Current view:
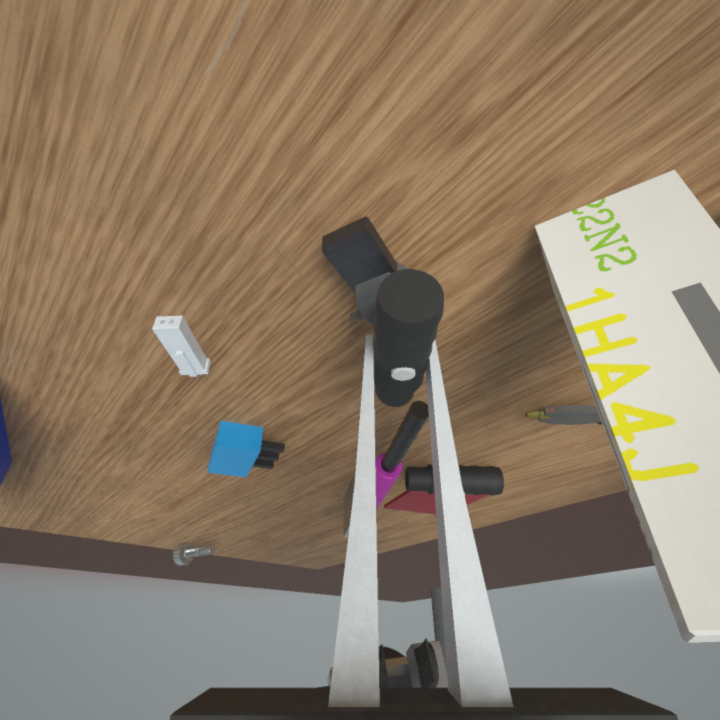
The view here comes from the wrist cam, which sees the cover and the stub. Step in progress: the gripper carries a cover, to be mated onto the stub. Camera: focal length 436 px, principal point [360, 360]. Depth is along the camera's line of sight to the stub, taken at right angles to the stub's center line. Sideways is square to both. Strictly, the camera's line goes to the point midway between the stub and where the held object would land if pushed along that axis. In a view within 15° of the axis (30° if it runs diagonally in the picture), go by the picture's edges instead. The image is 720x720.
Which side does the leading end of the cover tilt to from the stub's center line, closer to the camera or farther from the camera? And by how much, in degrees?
Farther, 11 degrees
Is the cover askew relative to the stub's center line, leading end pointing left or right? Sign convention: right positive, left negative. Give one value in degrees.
5
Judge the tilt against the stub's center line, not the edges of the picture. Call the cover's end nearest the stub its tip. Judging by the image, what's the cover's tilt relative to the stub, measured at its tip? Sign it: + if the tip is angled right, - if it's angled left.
5°
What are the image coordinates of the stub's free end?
[420, 409]
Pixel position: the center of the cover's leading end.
[394, 388]
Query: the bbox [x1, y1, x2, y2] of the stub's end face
[410, 400, 430, 419]
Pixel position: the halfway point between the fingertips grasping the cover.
[399, 339]
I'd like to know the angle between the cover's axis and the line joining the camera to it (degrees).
24 degrees
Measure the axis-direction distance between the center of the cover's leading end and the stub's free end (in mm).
11.7 mm
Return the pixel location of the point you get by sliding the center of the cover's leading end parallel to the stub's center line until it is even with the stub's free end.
[387, 405]
